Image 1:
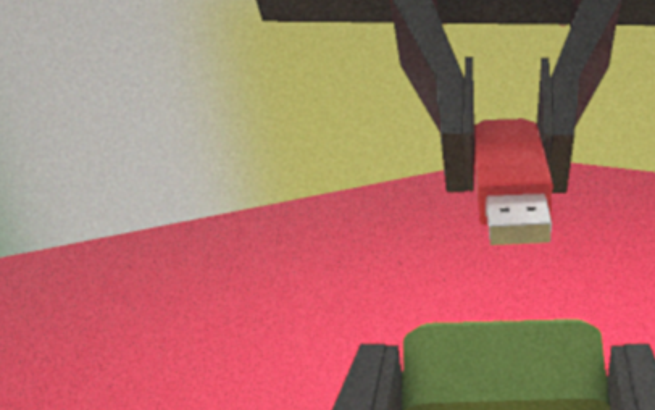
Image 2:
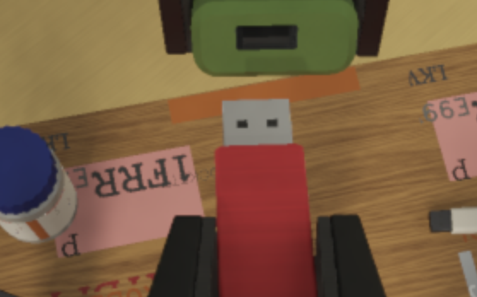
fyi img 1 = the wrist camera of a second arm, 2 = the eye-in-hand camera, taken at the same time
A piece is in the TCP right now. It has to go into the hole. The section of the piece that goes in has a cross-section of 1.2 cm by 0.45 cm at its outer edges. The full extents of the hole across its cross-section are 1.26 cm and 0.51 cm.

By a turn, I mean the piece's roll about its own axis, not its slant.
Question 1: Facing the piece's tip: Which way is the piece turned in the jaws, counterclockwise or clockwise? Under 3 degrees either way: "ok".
ok
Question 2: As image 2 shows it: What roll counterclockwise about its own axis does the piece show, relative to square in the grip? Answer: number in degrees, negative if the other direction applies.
-1.5
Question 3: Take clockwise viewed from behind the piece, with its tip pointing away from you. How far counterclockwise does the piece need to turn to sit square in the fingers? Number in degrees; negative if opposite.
+1.5
